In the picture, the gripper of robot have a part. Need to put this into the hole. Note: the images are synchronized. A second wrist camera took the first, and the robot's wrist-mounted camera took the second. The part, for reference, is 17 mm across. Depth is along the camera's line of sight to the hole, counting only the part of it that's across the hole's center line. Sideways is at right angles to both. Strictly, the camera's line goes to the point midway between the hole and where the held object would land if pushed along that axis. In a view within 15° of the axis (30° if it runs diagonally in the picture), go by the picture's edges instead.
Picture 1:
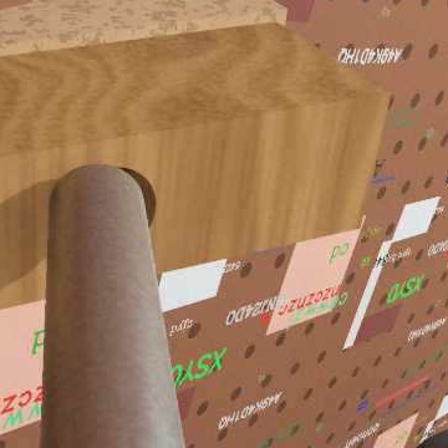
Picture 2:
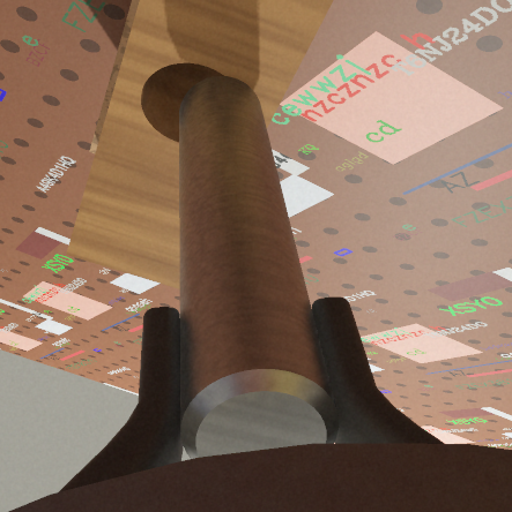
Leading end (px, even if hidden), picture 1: (96, 201)
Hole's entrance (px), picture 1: (103, 217)
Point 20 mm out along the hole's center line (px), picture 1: (149, 280)
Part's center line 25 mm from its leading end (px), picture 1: (101, 282)
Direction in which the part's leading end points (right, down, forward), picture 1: [0.00, -0.44, 0.90]
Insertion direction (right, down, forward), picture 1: [-0.35, -0.46, 0.81]
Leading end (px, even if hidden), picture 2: (220, 113)
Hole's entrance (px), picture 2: (191, 106)
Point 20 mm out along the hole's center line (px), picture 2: (176, 172)
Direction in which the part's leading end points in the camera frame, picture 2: [-0.04, -0.54, 0.84]
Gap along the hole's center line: 2.6 mm
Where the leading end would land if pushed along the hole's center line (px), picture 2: (221, 105)
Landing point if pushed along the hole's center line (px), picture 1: (90, 194)
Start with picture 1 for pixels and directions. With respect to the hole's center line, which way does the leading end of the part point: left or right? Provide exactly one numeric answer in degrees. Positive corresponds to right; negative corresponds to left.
16
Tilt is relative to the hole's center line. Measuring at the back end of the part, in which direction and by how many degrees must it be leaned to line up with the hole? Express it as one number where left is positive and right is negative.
-16°
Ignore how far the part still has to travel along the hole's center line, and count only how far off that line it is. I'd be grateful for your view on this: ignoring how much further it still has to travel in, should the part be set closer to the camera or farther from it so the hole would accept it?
farther
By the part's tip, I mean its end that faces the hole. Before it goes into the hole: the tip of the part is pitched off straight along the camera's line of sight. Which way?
Away from the lens
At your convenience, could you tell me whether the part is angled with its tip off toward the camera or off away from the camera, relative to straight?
Away
